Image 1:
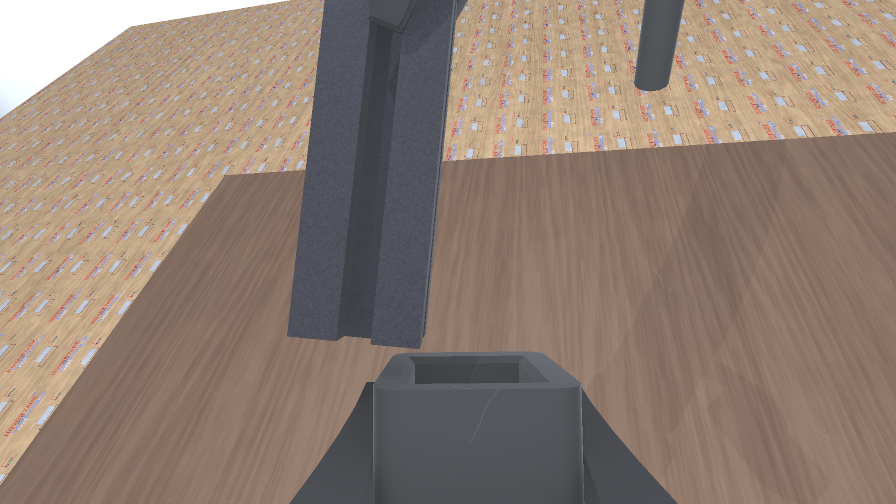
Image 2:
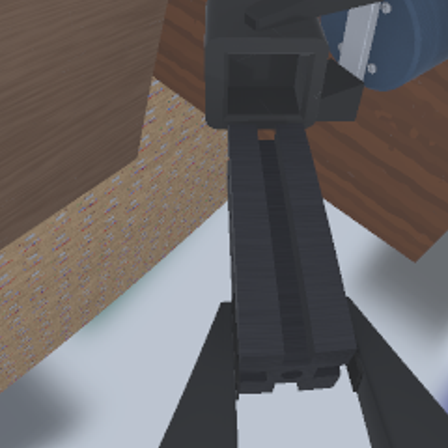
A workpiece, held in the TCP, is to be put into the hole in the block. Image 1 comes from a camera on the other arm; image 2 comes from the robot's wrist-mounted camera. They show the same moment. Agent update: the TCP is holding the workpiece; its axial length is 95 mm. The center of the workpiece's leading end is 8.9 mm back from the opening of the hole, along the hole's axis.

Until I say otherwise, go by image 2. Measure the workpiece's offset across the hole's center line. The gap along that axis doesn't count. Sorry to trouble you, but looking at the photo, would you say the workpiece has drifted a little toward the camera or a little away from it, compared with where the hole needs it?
away

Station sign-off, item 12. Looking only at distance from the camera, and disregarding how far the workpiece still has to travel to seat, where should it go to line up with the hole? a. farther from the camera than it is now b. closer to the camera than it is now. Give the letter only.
b

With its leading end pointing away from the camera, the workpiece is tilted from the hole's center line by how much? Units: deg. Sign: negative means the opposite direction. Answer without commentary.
+6

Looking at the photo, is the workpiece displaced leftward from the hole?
Yes

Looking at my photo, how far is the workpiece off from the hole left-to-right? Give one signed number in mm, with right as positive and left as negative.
-4.5 mm

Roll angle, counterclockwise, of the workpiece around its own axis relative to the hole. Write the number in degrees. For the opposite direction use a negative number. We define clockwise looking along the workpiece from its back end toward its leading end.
0

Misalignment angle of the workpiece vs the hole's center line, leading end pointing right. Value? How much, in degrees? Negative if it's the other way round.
-1
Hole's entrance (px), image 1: (469, 367)
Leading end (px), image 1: (365, 333)
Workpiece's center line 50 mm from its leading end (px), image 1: (385, 144)
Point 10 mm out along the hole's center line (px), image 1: (468, 328)
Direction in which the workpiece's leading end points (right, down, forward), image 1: [-0.09, 0.99, -0.05]
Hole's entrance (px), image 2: (267, 88)
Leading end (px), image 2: (263, 152)
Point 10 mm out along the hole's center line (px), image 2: (269, 105)
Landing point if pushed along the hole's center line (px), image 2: (262, 137)
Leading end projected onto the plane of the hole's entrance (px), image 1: (365, 368)
